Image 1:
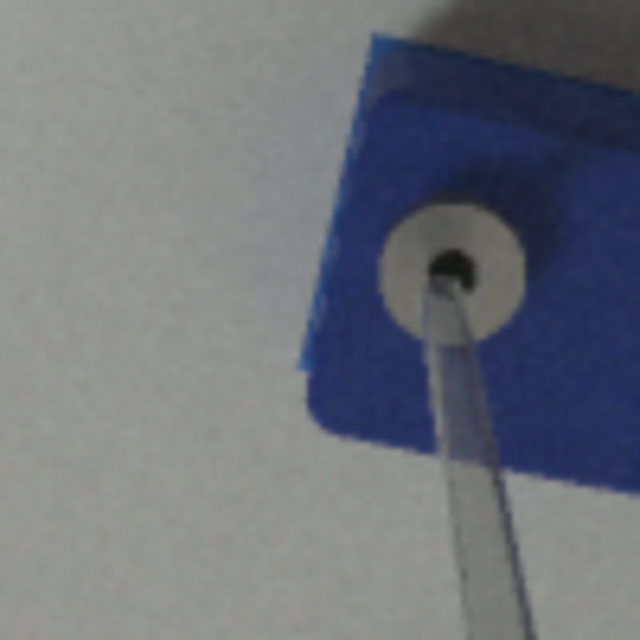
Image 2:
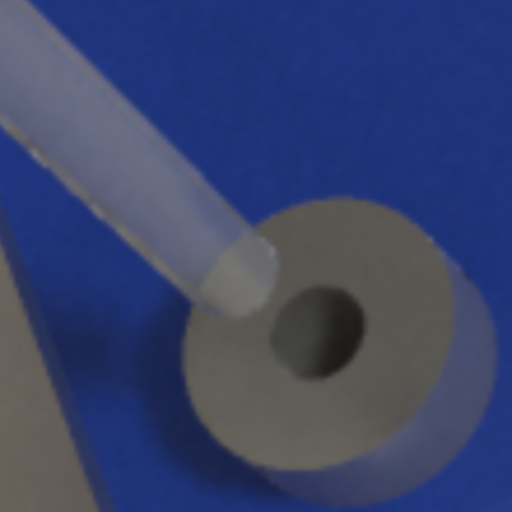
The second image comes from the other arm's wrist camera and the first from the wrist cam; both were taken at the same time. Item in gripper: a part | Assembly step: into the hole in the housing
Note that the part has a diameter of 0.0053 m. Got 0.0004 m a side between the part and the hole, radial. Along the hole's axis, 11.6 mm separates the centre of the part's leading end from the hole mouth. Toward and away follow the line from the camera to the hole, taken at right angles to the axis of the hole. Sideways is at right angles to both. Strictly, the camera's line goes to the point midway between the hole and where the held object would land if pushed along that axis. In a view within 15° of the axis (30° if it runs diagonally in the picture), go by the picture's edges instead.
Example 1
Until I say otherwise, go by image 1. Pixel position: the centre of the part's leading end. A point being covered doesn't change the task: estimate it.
x=442, y=298
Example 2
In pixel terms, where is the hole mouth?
x=452, y=275
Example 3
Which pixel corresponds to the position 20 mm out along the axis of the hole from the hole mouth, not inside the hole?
x=457, y=323
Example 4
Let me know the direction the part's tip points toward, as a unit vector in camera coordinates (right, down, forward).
[-0.11, -0.28, 0.95]
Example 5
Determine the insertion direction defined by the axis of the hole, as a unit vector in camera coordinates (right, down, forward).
[-0.08, -0.25, 0.96]
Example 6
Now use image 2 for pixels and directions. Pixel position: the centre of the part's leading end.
x=234, y=276
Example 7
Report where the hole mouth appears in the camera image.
x=317, y=332
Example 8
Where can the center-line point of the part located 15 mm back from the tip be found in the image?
x=102, y=149
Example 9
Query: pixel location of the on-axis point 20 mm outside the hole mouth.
x=155, y=190
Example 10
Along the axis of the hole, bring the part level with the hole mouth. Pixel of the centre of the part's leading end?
x=324, y=354
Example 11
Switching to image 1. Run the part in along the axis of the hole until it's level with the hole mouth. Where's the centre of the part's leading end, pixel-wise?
x=440, y=271
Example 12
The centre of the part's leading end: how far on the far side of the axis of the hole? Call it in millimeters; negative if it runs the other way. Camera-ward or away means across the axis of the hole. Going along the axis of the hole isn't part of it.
-1
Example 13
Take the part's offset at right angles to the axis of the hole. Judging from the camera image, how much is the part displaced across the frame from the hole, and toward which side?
1 mm toward the left
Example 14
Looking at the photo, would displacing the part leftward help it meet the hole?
No
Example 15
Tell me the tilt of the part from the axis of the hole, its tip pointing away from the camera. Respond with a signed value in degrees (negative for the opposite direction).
-2
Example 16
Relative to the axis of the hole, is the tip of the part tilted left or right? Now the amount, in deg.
2° left
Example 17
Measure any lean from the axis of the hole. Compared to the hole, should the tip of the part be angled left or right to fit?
Right.
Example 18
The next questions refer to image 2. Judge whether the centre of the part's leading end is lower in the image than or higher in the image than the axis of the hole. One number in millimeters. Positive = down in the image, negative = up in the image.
1
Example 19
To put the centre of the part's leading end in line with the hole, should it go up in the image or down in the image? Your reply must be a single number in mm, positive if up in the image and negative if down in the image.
1
